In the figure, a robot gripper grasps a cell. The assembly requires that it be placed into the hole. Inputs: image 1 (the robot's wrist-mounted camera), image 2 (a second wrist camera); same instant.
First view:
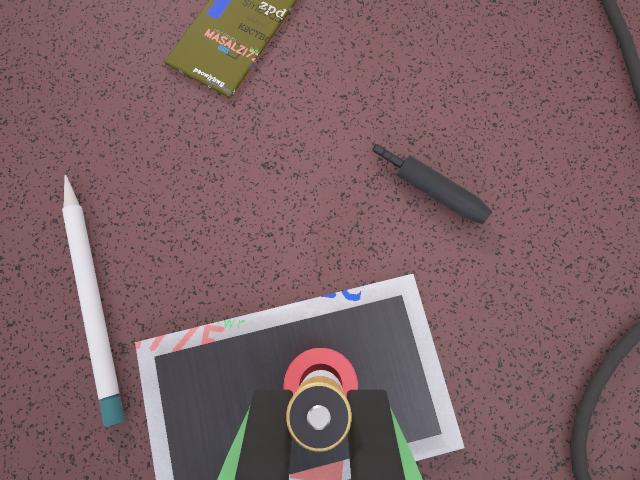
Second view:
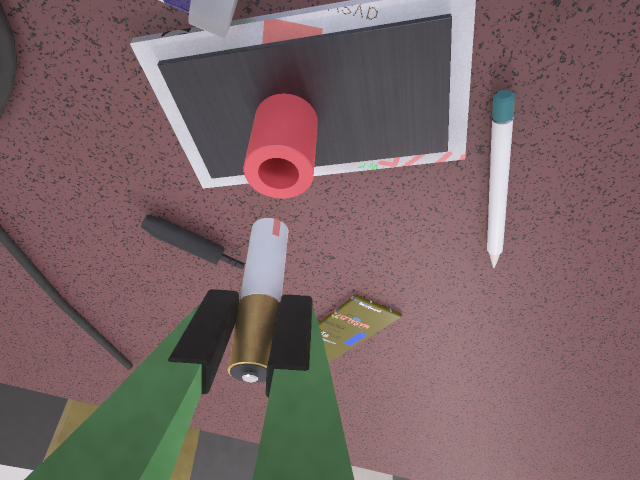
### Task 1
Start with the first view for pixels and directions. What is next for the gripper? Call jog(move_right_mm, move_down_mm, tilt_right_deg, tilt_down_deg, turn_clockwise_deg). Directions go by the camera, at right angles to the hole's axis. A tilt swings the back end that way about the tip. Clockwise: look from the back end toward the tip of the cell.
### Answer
jog(0.0, 0.5, 1, 0, 0)
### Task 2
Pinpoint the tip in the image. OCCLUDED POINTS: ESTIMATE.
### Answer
[321, 391]
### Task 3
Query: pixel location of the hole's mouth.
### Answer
[320, 386]
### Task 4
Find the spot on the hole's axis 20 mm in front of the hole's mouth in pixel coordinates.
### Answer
[320, 392]
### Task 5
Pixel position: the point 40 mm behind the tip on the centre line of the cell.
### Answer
[319, 413]
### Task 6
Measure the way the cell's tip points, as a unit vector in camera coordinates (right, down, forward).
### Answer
[0.01, 0.23, 0.97]
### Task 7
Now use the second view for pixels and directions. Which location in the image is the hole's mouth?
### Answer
[278, 173]
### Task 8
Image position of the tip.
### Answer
[270, 229]
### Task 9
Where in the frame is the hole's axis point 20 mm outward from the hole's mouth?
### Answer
[271, 219]
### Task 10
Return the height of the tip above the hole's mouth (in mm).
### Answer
23 mm
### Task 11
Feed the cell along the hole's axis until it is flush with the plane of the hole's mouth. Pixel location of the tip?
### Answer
[278, 175]
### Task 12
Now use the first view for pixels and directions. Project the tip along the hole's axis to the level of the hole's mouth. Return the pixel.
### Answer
[320, 384]
